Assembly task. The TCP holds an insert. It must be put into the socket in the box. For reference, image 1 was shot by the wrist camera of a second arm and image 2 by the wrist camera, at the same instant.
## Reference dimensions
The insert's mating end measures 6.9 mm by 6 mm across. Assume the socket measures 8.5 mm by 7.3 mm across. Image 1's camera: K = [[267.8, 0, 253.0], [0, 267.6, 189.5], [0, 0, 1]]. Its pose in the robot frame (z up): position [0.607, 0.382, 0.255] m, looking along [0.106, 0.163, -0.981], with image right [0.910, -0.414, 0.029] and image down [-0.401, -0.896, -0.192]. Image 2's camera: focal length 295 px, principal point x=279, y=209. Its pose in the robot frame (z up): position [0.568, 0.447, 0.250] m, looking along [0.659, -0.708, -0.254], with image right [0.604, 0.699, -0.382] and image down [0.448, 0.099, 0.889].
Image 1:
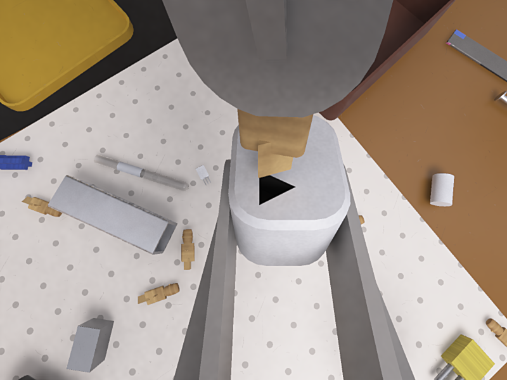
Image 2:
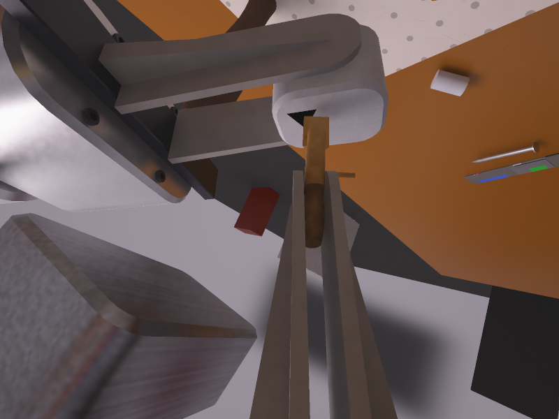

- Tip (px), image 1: x=271, y=166
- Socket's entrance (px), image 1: x=271, y=186
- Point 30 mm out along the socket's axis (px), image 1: x=281, y=29
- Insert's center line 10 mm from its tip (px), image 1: x=273, y=131
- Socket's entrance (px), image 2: x=302, y=117
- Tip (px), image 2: x=315, y=121
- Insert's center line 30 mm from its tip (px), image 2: x=312, y=220
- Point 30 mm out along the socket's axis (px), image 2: x=303, y=213
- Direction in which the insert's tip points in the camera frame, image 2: [0.08, -0.91, 0.40]
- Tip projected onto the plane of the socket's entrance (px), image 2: x=315, y=115
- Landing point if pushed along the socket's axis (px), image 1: x=271, y=172
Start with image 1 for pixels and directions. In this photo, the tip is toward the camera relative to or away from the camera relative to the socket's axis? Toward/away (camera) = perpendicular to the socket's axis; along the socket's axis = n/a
Away
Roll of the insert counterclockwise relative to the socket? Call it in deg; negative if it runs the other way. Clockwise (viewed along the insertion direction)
-12.5
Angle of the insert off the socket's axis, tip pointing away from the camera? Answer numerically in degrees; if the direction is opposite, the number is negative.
+2.8
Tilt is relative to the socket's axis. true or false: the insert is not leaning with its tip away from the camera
false
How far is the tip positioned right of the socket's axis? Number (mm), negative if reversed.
-0.3
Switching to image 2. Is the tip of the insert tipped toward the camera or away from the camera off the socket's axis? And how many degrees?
Toward, 0.4°
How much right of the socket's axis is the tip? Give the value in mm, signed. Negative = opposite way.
+3.6
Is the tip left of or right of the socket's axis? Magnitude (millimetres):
Right, 3.6 mm
